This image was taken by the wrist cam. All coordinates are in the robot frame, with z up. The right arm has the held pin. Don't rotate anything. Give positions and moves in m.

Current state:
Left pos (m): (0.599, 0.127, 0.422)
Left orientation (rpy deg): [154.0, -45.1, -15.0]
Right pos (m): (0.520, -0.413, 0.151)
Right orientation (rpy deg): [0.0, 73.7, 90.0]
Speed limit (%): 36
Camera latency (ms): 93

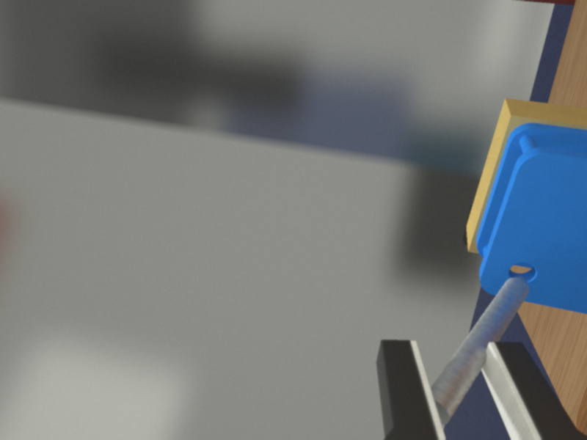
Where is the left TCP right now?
(0.599, 0.127, 0.422)

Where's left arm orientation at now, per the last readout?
[154.0, -45.1, -15.0]
